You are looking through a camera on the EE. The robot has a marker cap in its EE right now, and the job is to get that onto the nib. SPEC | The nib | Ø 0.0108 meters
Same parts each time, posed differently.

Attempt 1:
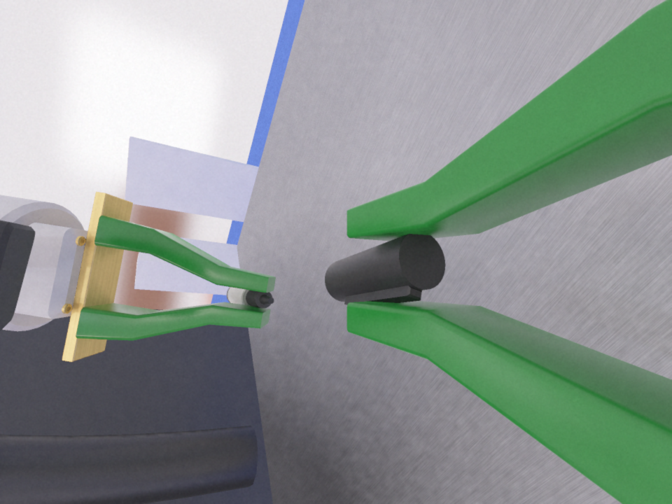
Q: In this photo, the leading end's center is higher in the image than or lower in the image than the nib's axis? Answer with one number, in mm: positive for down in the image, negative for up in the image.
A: -11.5
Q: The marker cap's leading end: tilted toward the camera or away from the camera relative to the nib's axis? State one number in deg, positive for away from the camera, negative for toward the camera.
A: 4
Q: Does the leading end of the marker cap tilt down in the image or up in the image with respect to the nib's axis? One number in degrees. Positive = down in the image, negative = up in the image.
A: 8
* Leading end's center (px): [343, 281]

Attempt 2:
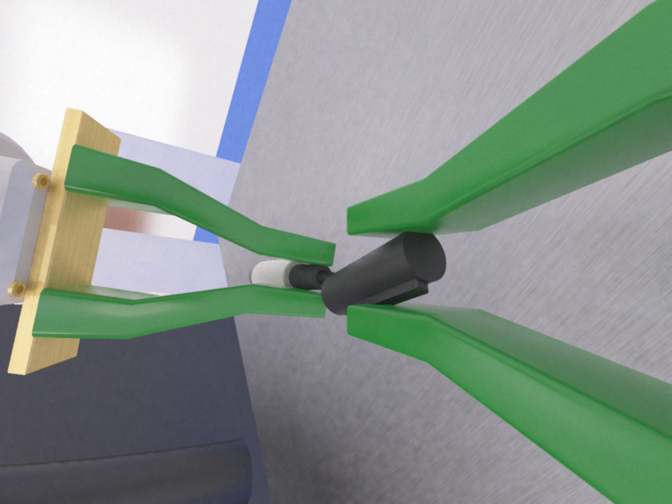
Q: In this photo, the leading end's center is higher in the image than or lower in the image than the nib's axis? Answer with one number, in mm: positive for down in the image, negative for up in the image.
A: 5.9
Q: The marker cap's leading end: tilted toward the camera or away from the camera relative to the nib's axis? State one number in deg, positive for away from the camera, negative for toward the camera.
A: 4
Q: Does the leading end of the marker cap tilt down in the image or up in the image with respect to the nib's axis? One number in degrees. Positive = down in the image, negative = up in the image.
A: 17
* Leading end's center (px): [339, 294]

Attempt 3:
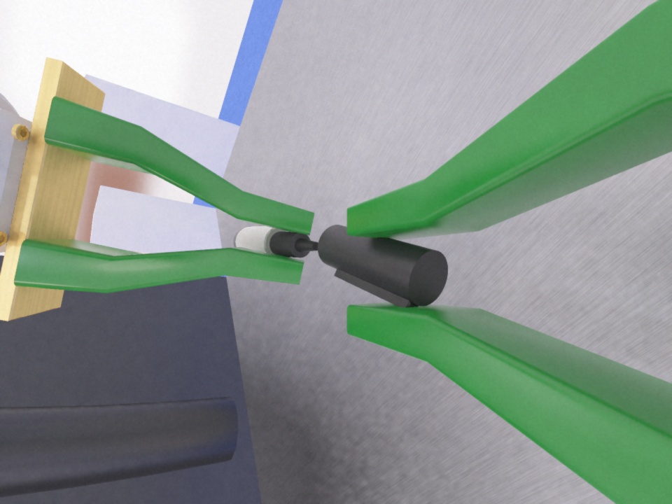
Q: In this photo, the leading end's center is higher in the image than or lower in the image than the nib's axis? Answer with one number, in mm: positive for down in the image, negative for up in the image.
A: -0.7
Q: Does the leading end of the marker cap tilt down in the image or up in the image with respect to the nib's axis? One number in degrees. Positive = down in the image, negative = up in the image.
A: -10
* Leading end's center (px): [335, 245]

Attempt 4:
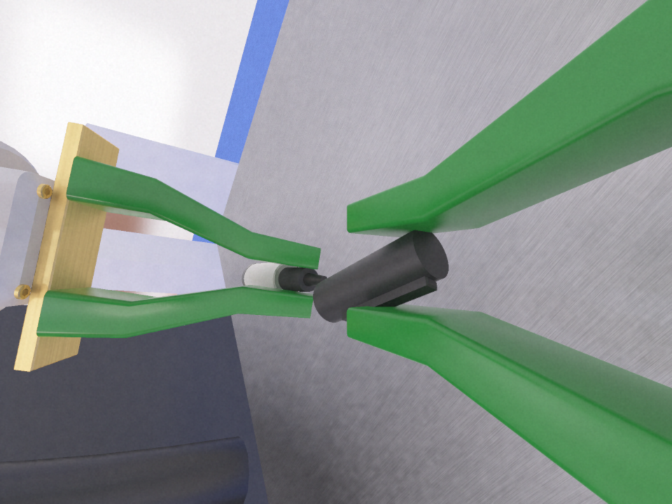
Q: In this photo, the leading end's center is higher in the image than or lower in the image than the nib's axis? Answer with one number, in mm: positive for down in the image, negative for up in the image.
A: 7.4
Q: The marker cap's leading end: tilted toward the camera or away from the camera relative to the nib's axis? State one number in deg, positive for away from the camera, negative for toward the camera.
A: -6
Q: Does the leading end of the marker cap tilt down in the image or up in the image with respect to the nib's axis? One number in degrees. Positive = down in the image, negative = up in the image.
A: 22
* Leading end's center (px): [329, 301]

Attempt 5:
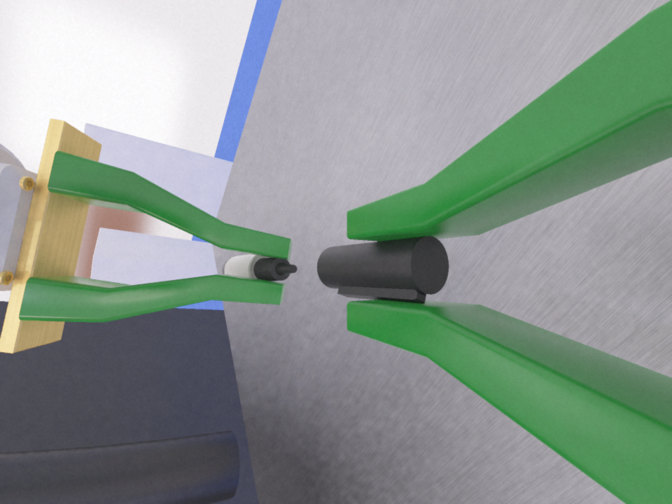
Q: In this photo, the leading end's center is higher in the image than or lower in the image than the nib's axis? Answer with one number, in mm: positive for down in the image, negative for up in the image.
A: -0.1
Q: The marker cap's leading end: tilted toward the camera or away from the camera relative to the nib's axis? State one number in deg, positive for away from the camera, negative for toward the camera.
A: 0
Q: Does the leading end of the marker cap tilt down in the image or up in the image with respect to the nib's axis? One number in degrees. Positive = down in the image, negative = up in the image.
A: 0
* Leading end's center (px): [334, 267]

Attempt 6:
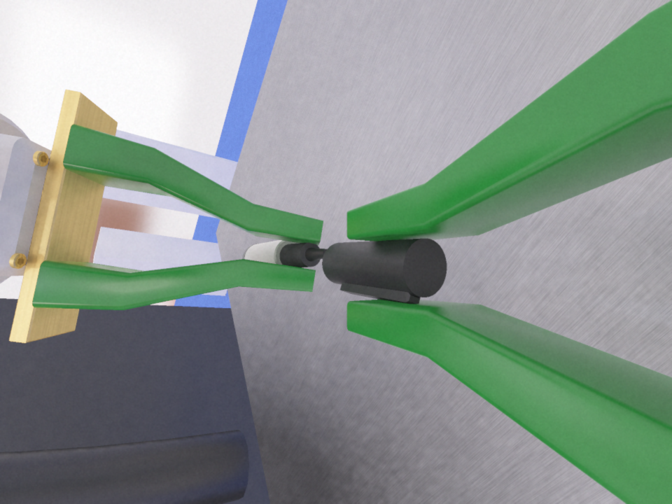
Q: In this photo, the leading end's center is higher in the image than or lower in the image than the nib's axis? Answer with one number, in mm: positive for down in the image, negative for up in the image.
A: 3.9
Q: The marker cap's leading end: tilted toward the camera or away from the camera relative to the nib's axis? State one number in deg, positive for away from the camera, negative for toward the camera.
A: 6
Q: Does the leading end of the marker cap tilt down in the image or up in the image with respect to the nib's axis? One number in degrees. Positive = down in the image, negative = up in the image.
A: -3
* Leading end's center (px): [340, 263]

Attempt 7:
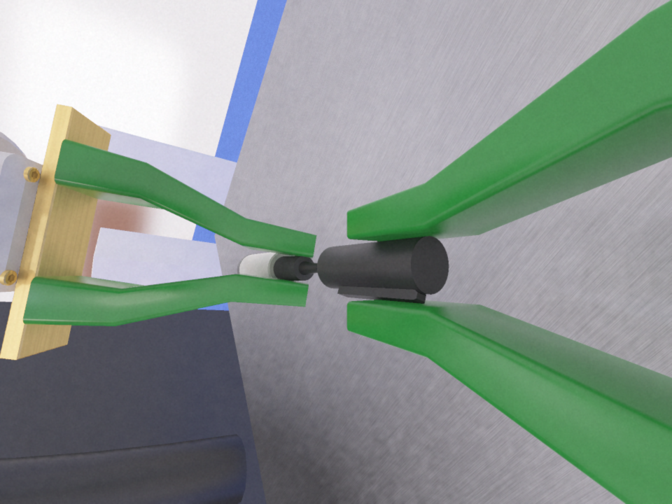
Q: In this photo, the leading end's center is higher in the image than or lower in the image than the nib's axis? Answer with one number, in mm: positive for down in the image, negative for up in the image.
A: 0.0
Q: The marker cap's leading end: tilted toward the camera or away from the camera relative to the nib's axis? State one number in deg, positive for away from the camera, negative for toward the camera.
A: 0
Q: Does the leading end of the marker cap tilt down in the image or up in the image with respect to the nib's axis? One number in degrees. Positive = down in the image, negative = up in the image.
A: 0
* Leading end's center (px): [334, 267]

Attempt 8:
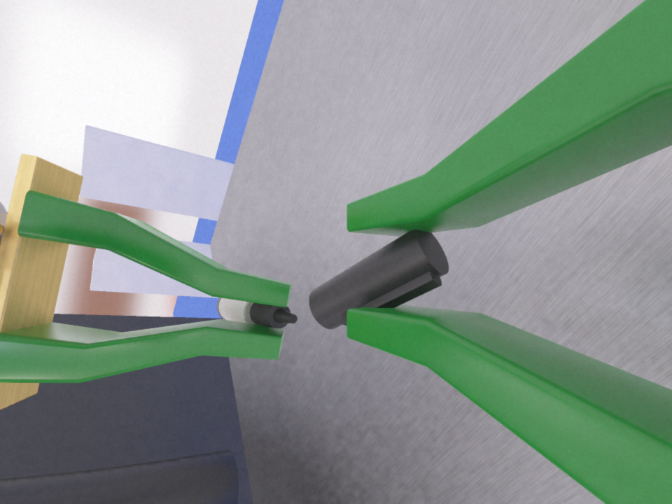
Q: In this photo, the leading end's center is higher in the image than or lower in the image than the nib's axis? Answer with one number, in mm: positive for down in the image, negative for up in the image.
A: -5.4
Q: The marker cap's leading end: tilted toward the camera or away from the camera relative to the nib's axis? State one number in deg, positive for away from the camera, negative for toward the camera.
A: -9
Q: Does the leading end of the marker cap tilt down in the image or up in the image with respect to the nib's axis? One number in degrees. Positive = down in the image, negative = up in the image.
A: 28
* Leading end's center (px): [325, 308]
